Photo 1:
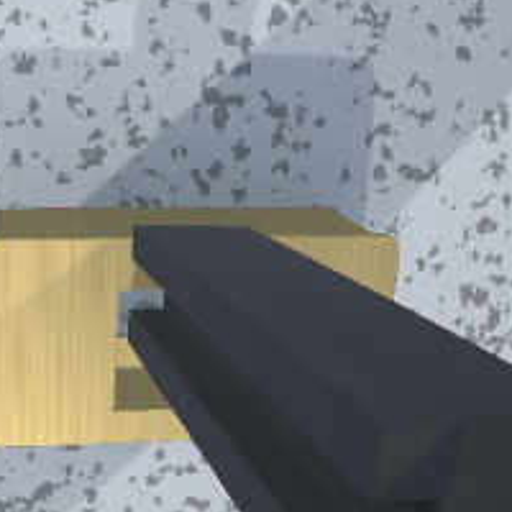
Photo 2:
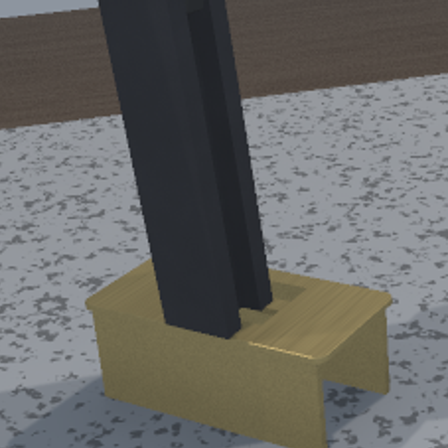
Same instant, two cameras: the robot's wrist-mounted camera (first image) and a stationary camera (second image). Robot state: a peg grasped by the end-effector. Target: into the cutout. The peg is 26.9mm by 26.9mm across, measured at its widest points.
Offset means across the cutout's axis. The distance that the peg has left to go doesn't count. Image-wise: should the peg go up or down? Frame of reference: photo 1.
Down
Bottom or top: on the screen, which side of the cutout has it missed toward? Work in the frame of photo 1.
top
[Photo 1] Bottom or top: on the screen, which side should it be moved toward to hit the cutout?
bottom
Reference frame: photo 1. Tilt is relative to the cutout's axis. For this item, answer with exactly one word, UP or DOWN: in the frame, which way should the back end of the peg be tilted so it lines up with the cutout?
DOWN
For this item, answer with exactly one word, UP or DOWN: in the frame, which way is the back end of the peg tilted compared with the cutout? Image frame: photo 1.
UP
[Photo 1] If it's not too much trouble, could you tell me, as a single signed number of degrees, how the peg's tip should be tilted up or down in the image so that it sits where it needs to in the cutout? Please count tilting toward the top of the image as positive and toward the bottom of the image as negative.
+5°
